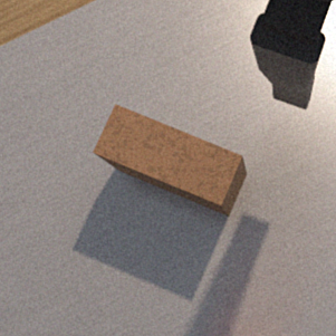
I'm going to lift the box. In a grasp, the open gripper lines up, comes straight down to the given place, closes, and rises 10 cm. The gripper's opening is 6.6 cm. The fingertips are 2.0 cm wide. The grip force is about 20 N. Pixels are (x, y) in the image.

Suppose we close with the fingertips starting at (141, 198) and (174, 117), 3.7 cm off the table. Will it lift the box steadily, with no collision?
Yes
